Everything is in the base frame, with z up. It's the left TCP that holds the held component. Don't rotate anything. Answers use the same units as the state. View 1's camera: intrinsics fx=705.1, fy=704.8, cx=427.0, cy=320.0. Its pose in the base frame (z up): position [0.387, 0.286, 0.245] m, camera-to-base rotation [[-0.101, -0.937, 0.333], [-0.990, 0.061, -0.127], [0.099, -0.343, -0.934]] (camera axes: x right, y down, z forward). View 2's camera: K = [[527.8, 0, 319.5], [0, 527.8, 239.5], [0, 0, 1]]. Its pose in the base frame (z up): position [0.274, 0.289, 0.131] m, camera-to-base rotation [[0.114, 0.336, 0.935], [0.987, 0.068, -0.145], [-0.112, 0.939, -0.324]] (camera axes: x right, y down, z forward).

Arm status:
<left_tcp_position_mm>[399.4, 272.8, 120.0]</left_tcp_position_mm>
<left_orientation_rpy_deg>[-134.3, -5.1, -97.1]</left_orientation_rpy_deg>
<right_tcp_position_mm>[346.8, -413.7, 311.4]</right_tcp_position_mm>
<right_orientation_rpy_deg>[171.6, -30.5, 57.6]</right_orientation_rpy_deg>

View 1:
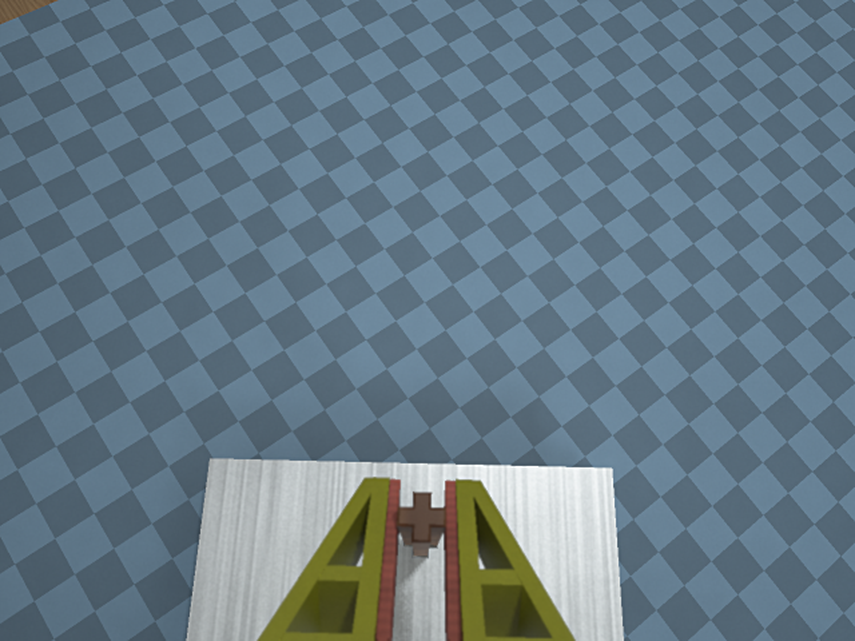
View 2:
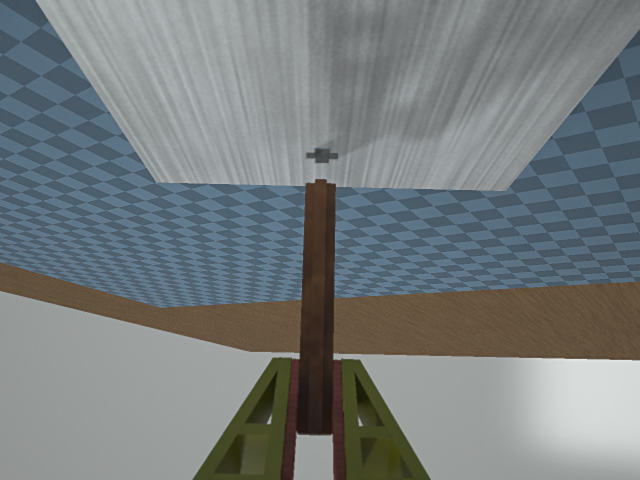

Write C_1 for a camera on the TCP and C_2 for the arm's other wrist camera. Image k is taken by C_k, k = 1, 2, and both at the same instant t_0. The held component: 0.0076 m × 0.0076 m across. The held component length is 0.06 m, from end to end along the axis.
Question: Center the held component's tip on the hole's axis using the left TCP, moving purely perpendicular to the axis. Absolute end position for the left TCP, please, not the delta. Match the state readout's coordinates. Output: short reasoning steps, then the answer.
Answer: Now at [399.4, 272.8, 120.0]
Move by [0.2, 0.2, 0.0]
x: 399.4 + 0.2 = 399.6
y: 272.8 + 0.2 = 273.0
z: 120.0 + 0.0 = 120.0
=> [399.6, 273.0, 120.0]
